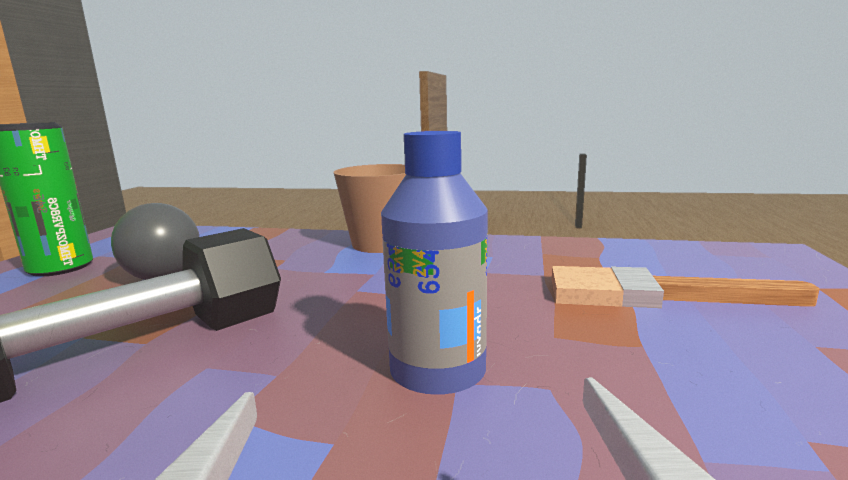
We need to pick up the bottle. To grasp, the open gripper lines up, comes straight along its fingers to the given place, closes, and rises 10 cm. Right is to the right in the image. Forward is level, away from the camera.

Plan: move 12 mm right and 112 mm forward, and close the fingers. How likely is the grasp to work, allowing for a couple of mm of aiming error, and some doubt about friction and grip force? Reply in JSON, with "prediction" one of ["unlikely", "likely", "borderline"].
{"prediction": "likely"}

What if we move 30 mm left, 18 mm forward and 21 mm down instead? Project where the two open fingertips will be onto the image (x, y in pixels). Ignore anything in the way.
(191, 426) and (472, 414)

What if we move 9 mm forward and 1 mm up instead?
(265, 383) and (574, 370)

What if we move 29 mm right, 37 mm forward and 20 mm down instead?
(373, 387) and (624, 376)

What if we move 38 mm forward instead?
(291, 339) and (549, 328)

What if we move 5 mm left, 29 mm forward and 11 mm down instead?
(273, 379) and (540, 368)

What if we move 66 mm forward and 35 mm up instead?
(300, 225) and (536, 217)
